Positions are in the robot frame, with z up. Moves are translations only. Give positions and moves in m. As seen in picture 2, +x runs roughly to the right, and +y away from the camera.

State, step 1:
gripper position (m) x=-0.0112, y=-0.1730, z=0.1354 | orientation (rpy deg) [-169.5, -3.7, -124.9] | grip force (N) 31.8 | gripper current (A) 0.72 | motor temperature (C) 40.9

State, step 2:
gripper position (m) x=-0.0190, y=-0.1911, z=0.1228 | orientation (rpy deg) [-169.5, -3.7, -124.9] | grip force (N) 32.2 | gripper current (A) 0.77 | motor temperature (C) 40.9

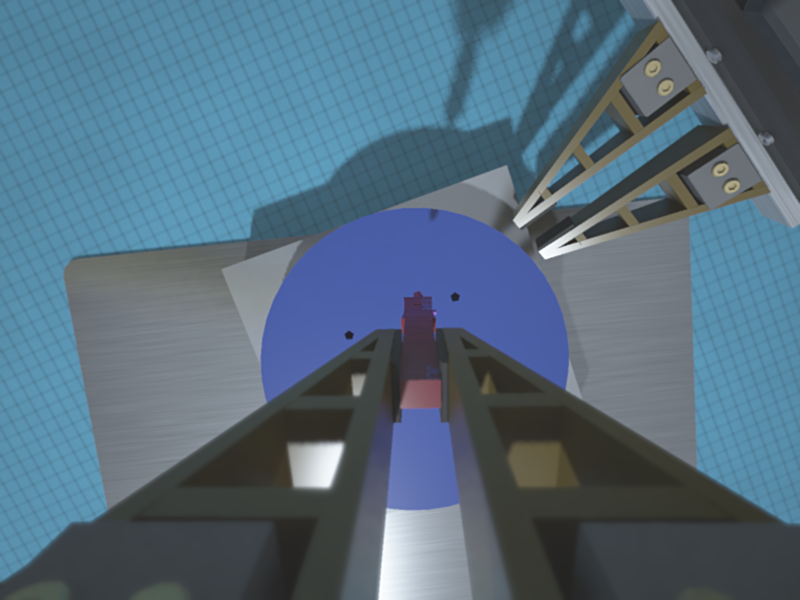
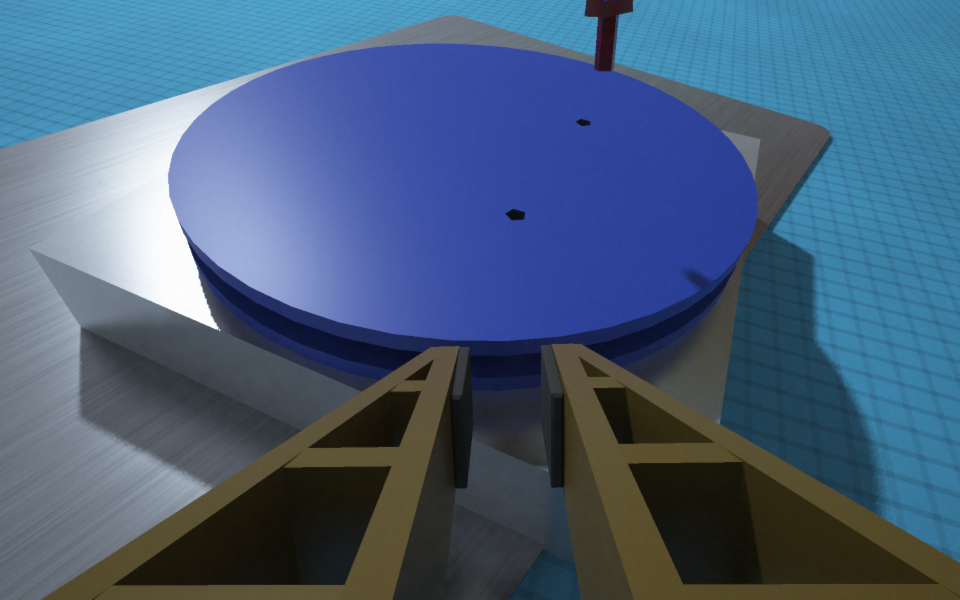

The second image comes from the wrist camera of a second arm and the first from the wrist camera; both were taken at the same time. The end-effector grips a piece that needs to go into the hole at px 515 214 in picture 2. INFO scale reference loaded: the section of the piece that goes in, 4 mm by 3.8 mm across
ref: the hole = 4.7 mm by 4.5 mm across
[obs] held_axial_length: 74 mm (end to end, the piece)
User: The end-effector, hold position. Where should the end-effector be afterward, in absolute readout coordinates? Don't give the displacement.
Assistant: x=-0.0190, y=-0.1911, z=0.1228

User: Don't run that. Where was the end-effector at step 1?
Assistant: x=-0.0112, y=-0.1730, z=0.1354

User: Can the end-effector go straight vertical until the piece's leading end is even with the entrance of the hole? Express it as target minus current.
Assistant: x=0.0000, y=0.0000, z=-0.0284
